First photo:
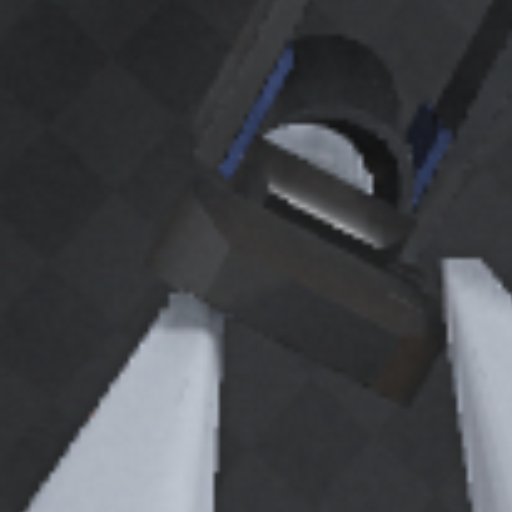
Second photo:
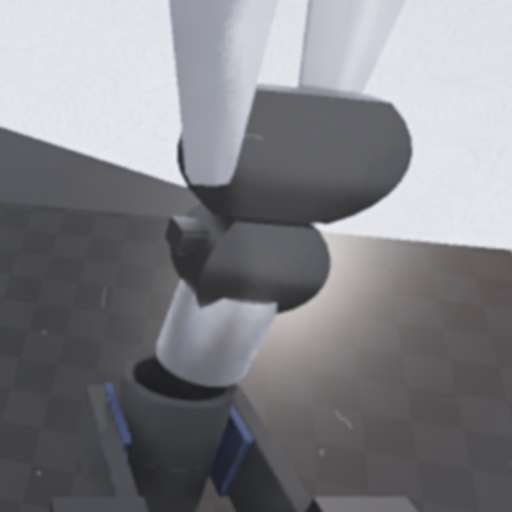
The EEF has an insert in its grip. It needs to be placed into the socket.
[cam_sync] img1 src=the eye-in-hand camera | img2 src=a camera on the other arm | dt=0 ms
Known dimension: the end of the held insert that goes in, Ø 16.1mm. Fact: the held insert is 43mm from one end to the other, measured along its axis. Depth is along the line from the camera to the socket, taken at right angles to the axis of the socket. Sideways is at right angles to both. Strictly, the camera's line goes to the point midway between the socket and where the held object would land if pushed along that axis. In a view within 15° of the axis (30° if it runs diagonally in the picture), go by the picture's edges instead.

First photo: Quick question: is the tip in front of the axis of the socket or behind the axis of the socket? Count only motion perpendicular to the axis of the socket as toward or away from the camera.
in front

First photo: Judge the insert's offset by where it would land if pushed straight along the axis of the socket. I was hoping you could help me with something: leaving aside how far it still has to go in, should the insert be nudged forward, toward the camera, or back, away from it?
back

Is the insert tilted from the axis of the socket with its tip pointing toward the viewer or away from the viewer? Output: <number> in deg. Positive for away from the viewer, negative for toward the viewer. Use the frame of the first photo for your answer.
8

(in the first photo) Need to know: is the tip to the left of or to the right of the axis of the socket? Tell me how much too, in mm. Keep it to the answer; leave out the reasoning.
3 mm left

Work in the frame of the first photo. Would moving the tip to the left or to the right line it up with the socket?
right

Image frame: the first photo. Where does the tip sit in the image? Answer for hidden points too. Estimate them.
(302, 190)

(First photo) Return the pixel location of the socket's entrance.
(331, 187)

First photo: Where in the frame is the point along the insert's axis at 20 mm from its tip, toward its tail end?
(301, 242)

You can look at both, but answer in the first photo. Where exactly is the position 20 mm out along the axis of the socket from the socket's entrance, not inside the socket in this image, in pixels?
(338, 262)

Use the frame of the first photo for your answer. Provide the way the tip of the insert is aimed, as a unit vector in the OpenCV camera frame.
[-0.01, -0.08, 1.00]

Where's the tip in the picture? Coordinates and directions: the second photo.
(198, 361)

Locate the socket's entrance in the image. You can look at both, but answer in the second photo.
(178, 376)

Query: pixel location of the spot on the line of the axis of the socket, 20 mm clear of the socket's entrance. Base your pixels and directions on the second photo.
(206, 269)

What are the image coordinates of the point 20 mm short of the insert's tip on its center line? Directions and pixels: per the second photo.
(244, 256)

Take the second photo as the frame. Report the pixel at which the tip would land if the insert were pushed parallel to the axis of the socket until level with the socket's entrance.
(195, 373)

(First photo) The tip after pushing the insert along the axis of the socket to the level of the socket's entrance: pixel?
(301, 181)

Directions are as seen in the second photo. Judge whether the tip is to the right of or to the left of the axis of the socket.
right
